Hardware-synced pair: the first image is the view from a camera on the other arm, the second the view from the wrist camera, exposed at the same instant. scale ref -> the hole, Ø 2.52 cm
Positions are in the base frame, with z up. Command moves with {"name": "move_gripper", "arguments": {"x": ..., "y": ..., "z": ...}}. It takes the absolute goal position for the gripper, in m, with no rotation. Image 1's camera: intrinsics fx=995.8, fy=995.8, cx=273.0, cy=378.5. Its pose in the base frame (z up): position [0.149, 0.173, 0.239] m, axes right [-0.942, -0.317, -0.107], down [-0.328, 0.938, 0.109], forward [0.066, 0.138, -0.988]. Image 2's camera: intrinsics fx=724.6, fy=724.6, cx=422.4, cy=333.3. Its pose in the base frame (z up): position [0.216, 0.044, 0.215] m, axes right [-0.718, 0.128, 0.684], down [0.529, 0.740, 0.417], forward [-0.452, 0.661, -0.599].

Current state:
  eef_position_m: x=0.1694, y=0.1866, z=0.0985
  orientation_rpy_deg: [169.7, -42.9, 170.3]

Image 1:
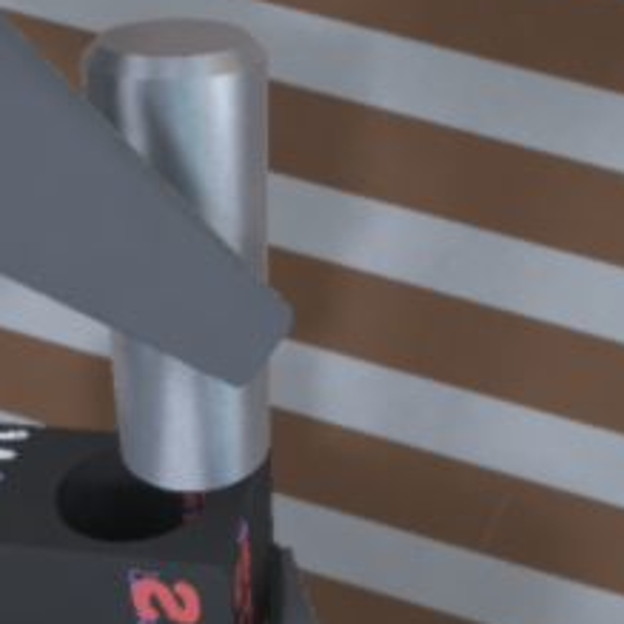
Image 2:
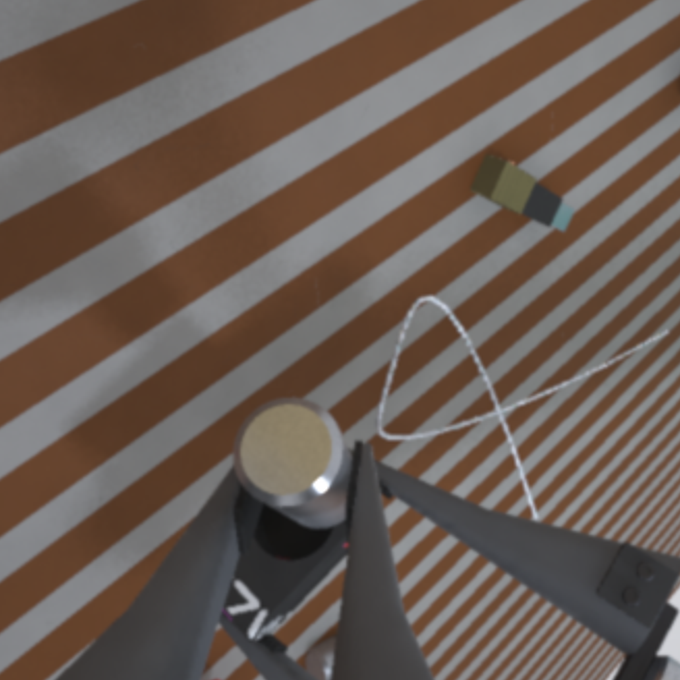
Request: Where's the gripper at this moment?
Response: x=0.1694, y=0.1866, z=0.0985

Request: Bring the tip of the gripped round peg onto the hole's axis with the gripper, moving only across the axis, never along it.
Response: {"name": "move_gripper", "arguments": {"x": 0.1808, "y": 0.1889, "z": 0.0960}}
